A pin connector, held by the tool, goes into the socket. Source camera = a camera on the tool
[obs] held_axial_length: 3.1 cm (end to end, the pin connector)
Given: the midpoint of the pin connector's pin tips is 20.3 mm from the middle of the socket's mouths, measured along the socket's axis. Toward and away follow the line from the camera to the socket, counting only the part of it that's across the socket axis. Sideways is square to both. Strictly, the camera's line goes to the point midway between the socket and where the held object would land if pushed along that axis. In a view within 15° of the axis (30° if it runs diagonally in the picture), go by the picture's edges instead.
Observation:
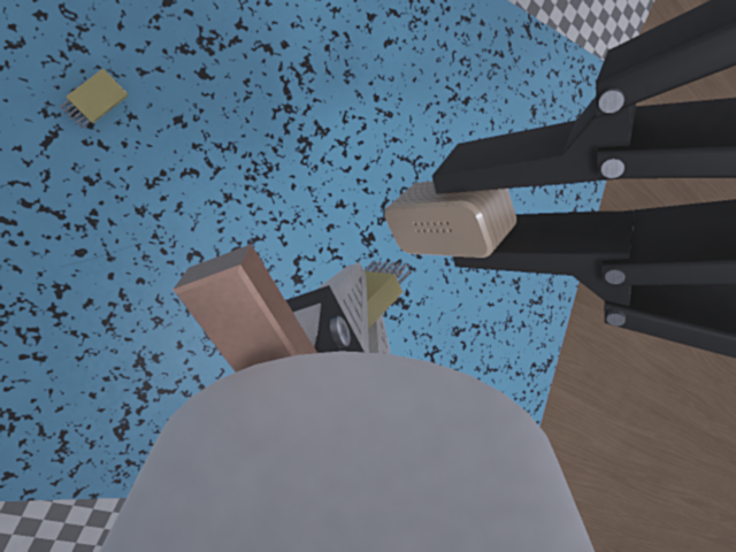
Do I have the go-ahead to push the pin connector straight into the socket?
Yes. It's lined up and straight, so slide it straight in.
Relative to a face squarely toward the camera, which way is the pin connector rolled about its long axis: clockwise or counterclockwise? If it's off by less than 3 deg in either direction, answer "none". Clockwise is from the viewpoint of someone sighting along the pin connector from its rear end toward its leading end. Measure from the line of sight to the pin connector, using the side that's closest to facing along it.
Clockwise
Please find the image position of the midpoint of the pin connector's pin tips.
[391, 266]
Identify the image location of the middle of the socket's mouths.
[431, 227]
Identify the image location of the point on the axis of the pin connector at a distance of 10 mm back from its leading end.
[370, 288]
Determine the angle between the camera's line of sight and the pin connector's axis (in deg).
57
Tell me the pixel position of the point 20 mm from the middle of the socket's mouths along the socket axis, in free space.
[392, 265]
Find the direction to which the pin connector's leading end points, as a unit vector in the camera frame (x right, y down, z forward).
[0.62, -0.60, 0.50]
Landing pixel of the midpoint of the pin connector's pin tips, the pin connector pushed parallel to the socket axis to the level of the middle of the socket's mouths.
[431, 227]
